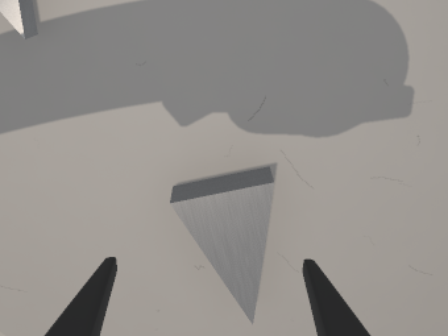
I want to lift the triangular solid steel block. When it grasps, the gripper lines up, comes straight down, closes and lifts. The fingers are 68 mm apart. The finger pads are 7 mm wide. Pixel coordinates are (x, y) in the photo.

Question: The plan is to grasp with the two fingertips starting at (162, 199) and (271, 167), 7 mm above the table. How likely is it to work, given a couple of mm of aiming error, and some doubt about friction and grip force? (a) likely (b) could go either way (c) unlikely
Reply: b
